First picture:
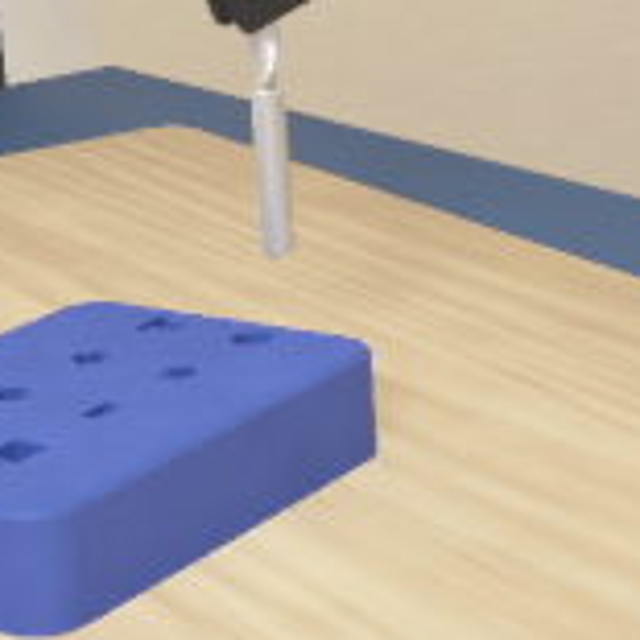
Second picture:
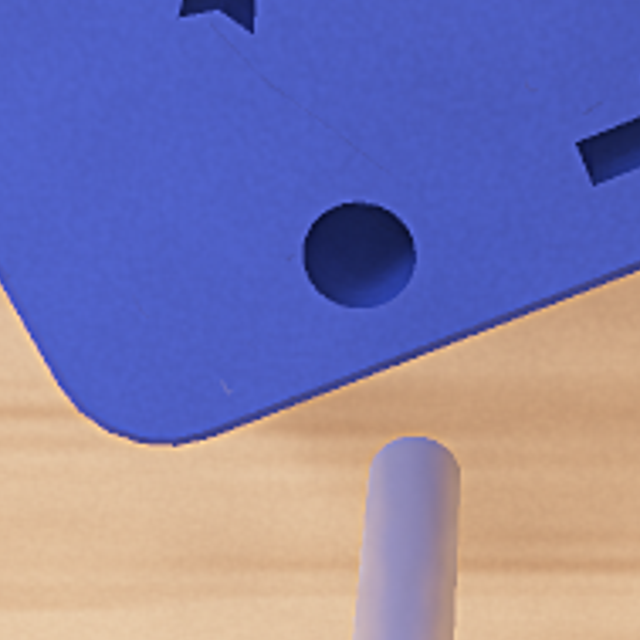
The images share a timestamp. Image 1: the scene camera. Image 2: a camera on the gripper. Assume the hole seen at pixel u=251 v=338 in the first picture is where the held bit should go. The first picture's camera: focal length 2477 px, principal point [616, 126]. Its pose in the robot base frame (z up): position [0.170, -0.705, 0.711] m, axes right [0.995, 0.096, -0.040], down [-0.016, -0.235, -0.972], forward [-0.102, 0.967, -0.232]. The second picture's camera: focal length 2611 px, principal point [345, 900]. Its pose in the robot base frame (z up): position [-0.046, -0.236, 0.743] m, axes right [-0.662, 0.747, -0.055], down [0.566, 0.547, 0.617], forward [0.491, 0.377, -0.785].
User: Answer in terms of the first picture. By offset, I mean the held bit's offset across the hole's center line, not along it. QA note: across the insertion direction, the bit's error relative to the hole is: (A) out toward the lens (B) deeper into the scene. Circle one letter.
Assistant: B

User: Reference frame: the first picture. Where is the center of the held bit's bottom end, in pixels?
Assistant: [279, 253]

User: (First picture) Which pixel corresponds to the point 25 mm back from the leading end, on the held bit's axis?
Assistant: [271, 147]

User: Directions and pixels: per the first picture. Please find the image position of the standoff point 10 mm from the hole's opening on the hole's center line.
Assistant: [248, 295]

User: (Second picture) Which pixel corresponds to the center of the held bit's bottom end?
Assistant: [415, 472]

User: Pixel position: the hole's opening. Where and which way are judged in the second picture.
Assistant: [359, 256]

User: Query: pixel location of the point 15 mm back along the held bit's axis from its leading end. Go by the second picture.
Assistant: [408, 567]

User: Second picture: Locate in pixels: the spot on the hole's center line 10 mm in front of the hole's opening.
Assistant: [352, 308]

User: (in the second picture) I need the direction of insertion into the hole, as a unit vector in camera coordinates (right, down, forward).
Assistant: [0.06, -0.62, 0.79]

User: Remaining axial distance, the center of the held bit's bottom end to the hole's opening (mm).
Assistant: 16.5 mm

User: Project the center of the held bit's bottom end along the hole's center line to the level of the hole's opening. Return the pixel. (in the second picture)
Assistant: [421, 380]

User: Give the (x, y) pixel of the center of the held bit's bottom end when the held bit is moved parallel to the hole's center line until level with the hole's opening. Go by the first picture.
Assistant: [284, 322]
